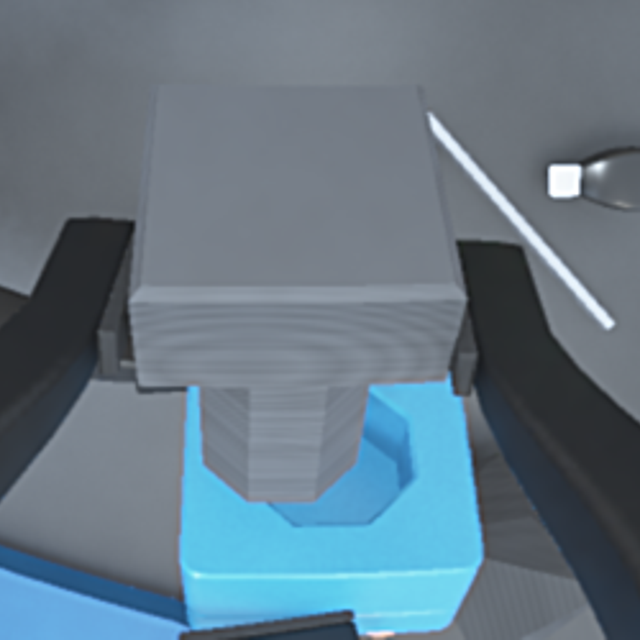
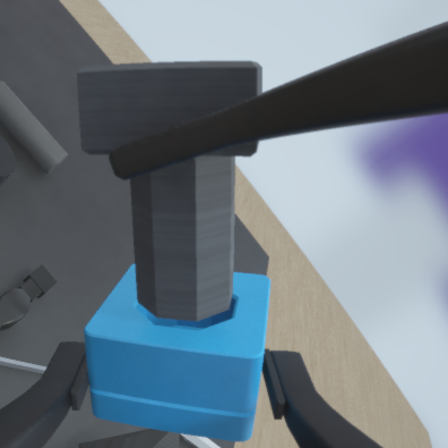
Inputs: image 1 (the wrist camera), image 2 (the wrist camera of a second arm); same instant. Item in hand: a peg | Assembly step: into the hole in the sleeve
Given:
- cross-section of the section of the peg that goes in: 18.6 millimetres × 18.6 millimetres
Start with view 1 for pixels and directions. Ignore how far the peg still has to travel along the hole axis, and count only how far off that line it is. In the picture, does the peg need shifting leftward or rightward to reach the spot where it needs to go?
It needs shifting rightward.
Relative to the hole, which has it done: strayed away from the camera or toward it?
toward
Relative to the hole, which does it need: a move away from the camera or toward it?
away
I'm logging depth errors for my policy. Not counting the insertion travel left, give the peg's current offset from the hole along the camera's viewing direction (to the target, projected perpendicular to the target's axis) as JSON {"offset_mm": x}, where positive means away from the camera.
{"offset_mm": -1.7}
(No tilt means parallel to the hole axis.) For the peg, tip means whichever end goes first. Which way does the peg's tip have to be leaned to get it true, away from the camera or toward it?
Away
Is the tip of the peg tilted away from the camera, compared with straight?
No
